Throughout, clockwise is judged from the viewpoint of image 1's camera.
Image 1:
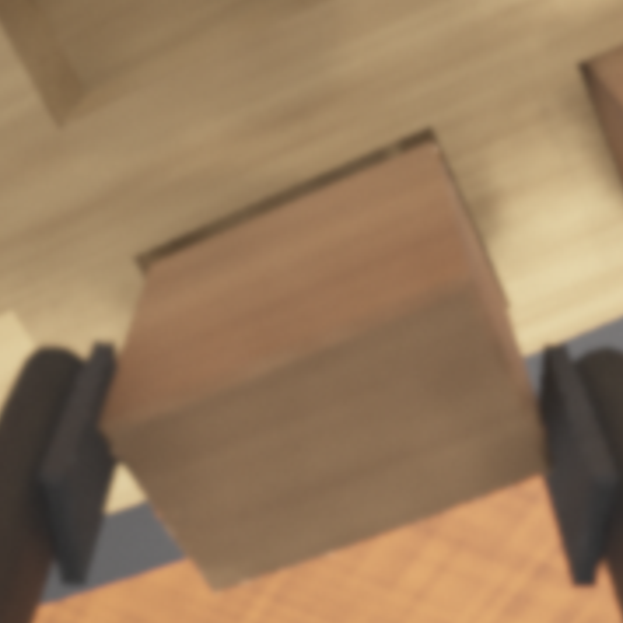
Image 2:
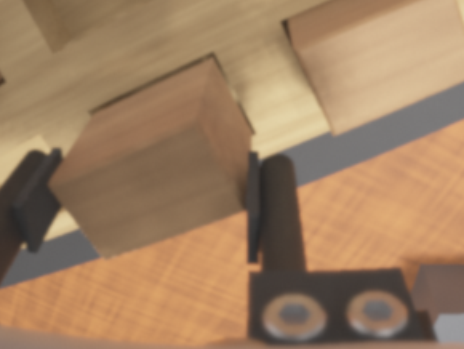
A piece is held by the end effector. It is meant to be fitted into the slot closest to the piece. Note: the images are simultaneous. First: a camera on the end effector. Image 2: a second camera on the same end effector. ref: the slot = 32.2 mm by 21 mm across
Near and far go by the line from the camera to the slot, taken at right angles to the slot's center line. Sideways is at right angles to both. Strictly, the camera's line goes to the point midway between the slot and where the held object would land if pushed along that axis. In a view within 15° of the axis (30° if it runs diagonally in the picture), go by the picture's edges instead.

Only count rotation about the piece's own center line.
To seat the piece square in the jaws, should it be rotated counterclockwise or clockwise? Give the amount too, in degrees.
Clockwise, 25°

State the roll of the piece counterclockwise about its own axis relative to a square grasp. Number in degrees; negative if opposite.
25

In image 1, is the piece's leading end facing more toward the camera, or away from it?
Away
